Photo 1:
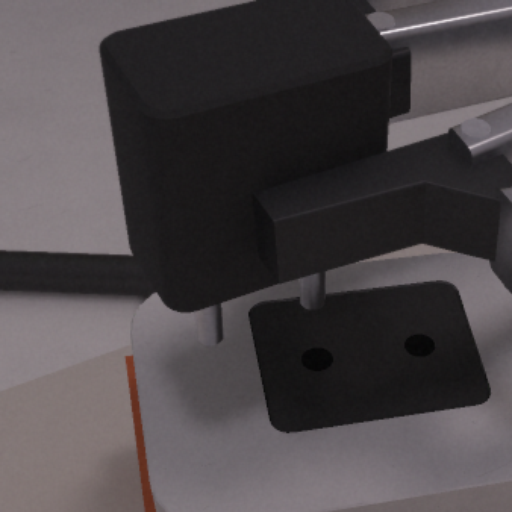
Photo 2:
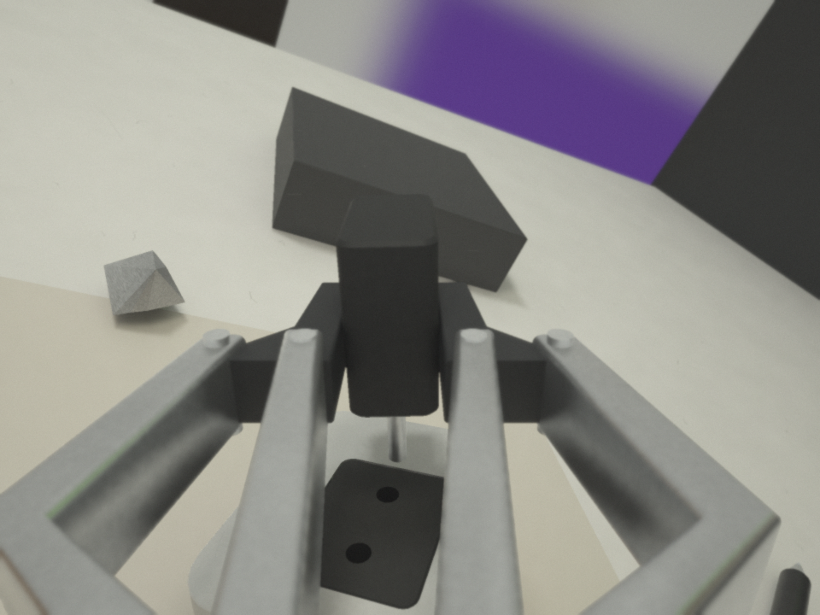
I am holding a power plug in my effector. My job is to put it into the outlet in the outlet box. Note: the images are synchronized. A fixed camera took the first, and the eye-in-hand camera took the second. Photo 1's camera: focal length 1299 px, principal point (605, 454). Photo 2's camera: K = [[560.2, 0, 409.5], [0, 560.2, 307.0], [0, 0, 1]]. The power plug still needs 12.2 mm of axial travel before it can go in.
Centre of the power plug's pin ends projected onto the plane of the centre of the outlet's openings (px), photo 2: (398, 471)
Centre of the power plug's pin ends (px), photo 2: (398, 432)

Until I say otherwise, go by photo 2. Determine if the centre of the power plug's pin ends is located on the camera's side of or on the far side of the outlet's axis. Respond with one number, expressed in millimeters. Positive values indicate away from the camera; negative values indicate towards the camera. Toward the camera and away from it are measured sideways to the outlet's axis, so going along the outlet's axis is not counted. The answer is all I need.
17.4

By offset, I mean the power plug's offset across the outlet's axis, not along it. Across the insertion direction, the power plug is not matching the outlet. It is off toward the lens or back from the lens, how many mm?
Back from the lens, 17.4 mm.

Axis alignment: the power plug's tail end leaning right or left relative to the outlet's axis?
Left
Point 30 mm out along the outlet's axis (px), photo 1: (368, 232)
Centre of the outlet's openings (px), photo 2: (374, 521)
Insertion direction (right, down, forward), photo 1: [-0.14, 0.60, 0.78]

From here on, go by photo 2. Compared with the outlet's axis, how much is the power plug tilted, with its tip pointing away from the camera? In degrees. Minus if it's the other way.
1.4

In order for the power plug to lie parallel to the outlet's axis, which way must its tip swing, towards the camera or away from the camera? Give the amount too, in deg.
1.4° towards

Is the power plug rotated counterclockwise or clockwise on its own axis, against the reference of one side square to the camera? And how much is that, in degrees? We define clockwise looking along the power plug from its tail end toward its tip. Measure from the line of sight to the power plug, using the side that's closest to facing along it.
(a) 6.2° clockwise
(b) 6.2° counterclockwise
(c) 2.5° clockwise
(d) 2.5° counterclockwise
c
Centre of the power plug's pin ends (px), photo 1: (262, 320)

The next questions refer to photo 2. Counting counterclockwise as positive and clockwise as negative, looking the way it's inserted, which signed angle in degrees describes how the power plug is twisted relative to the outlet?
17.4°
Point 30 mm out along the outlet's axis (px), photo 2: (370, 413)
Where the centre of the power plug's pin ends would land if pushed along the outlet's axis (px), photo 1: (266, 366)
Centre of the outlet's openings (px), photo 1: (369, 352)
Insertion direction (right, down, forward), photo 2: [0.00, 0.92, 0.40]
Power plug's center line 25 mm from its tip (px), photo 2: (394, 346)

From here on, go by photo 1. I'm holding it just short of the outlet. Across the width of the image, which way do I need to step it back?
To the right.

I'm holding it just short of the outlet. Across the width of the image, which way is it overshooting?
To the left.
